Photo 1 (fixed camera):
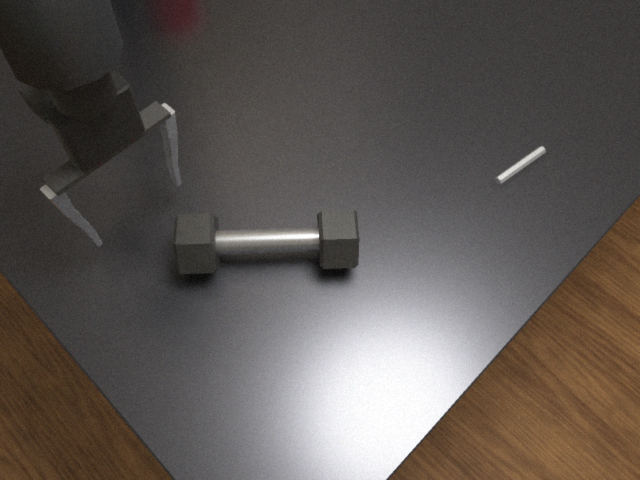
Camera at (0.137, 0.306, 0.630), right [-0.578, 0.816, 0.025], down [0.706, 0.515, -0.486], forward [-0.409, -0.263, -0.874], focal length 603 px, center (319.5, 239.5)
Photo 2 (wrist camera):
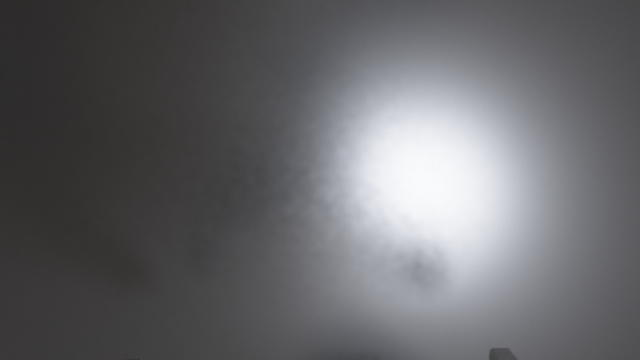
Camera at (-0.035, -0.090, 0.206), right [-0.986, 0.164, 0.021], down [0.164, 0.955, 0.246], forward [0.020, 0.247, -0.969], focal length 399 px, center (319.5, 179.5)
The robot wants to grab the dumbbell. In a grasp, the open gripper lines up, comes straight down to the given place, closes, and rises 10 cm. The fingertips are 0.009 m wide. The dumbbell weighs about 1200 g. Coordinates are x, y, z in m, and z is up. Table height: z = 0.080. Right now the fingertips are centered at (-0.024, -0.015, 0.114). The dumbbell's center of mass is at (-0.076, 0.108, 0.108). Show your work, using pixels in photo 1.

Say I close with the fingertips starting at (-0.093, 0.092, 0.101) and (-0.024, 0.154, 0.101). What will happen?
Open fingertips: (266, 224) and (273, 309)
Their height above the table: 0.021 m
Way in: clear.
The fingers overlap it by 0.019 m from their tips.
Width at the pads: 0.023 m
Once gripped, the pads press on it head-on.
Weight: about 1200 g
Center of mass: (268, 241), 0.001 m horizontally from the middle of where it's gripped
The pads can hold that.
Answer: It's held firmly, and lifts cleanly.
